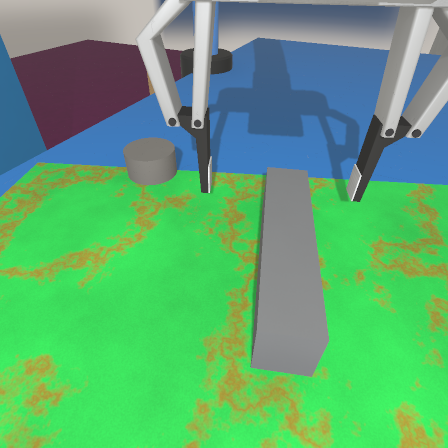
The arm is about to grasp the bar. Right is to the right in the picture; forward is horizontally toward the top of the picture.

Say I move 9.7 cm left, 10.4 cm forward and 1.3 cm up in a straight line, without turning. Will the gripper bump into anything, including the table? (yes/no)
yes
